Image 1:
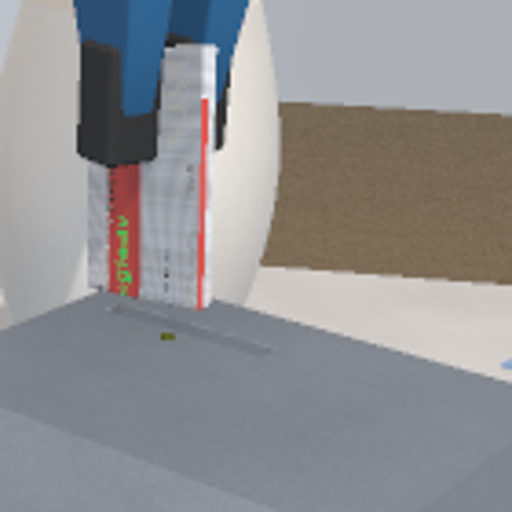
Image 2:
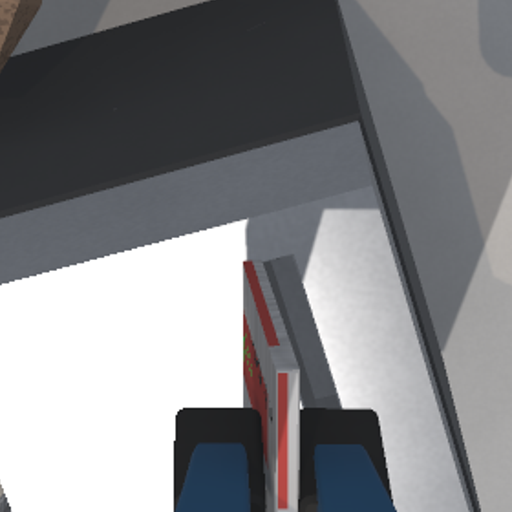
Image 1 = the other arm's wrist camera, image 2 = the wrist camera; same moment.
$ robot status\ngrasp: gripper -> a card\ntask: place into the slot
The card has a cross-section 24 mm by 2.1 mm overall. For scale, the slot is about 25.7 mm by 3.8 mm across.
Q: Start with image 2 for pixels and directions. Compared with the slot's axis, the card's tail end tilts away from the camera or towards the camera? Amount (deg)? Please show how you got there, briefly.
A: If it were straight, the card would be seen about 31° from end-on
It's seen about 22° from end-on
Its tail end leans 31 - 22 = 9° towards the camera, so its leading end points away from the camera
=> Towards, 9°

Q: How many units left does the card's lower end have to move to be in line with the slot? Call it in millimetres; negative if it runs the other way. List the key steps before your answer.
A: Leading end at [251, 368], slot at [307, 361]
Gap along the axis ≈ 4.9 mm
Pushed straight in, it lands at [250, 344]
Its miss has a component of 55.5 px left
Scale that way ≈ 9.16 px/mm
Offset = 55.5 / 9.16 = 6.1 mm
=> -6.1

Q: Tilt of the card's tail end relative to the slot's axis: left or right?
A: Right

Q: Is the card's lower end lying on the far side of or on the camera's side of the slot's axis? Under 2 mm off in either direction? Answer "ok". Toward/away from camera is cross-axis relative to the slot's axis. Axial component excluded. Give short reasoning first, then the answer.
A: Image 2: leading end at [251, 368], slot at [307, 361]
Image 1: leading end at [145, 298], slot at [188, 328]
Let g be the gap along the axis, d the offset away from image 2's camera, and s the offset to the right in image 2
s ≈ -6.1 mm
In image 2 it looks 0.2 mm out along the axis: 0.52 g + 0.86 d + 0.03 s = 0.2
In image 1 it looks 3.7 mm out along the axis: 0.93 g - 0.25 d + 0.25 s = 3.7
Solving: g = 4.9 mm, d = -2.5 mm
=> Camera's side

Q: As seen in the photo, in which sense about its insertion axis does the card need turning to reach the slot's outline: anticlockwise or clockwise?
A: anticlockwise

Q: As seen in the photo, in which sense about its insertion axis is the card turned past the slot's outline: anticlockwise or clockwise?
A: clockwise

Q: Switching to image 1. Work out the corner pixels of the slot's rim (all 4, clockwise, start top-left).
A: [106, 309], [122, 302], [276, 348], [261, 356]

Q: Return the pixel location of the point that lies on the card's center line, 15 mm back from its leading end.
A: [147, 184]

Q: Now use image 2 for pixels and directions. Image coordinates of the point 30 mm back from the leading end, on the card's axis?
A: [285, 491]

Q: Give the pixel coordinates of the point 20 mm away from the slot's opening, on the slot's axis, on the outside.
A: [319, 468]

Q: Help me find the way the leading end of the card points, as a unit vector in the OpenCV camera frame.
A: [-0.05, -0.14, 0.99]

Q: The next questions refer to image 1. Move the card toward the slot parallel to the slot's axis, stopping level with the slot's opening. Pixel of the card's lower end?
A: [143, 332]
